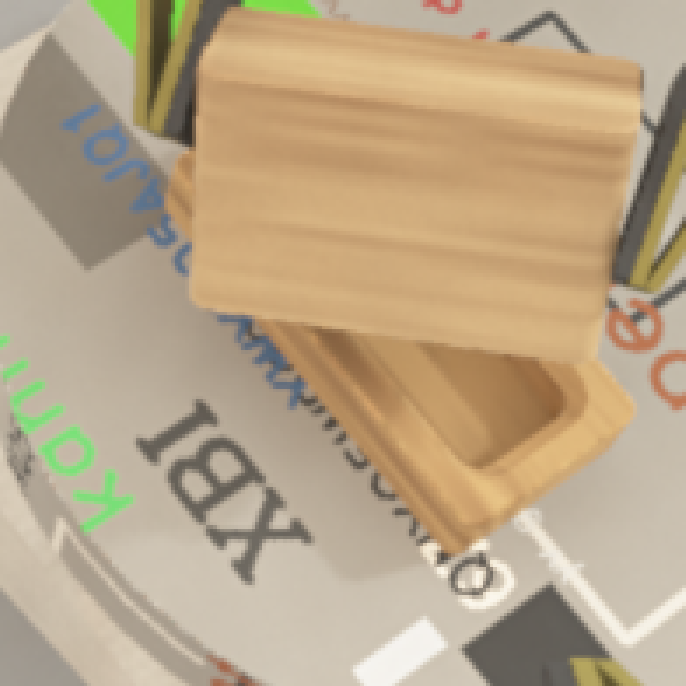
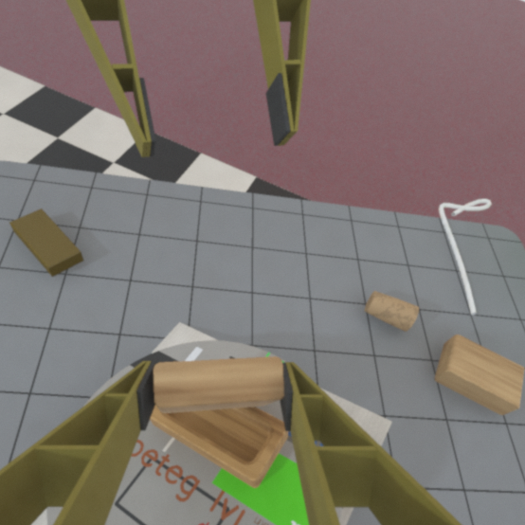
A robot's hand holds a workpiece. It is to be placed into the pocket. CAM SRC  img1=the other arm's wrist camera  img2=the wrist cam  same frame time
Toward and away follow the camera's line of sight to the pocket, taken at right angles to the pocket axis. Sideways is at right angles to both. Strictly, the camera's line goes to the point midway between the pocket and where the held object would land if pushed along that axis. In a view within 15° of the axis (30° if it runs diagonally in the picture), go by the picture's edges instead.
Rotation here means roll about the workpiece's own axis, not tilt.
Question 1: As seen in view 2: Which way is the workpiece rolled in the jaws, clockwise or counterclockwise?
counterclockwise
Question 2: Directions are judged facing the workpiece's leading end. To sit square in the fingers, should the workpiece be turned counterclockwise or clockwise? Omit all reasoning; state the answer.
counterclockwise
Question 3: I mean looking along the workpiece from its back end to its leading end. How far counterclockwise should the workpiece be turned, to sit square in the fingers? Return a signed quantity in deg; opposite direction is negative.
-5
